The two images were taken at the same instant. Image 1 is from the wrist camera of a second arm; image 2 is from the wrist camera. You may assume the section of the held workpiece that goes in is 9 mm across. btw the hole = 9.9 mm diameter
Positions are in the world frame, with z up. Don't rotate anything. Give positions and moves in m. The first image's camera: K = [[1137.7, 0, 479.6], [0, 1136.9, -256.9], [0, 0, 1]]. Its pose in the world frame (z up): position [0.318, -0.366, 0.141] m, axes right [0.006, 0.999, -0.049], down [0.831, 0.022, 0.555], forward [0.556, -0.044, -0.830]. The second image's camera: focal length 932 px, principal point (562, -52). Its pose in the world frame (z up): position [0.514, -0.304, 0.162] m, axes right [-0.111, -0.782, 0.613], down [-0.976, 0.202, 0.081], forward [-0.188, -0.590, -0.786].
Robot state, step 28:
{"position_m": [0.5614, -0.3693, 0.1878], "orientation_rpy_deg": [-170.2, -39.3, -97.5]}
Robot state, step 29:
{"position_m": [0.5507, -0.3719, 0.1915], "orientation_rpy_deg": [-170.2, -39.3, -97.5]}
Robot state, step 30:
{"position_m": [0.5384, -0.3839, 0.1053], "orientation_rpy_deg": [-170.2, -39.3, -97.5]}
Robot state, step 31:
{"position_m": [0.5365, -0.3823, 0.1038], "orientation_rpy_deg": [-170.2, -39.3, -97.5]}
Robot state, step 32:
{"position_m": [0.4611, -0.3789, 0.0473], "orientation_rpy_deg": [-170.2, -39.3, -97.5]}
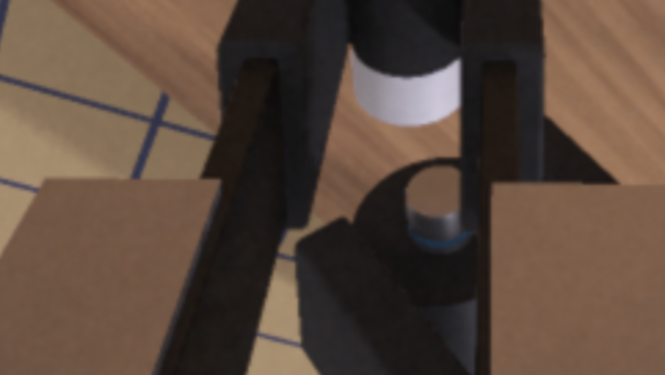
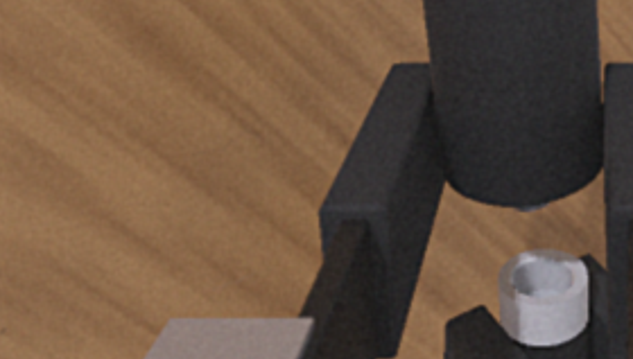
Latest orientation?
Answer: [-170.2, -39.3, -97.5]
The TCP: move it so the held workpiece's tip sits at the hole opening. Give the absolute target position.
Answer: [0.4445, -0.3822, 0.0436]
